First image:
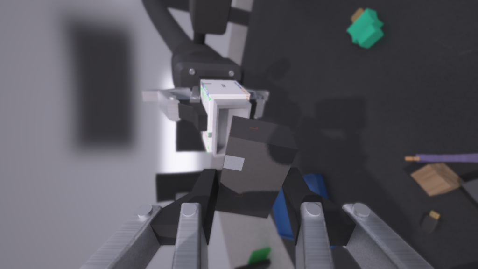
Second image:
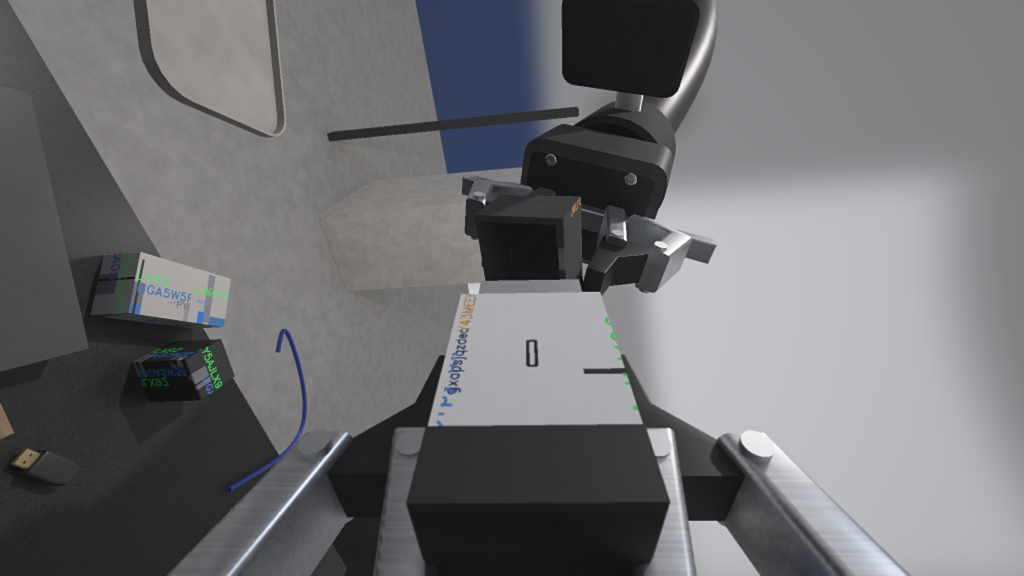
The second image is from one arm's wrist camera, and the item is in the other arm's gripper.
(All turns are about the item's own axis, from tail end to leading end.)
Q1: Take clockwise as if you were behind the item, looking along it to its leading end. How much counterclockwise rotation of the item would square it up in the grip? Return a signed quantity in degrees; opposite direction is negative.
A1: 14
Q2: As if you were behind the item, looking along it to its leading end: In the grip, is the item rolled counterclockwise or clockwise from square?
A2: clockwise
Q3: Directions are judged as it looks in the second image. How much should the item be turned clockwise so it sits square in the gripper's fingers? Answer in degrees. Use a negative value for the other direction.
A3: 14
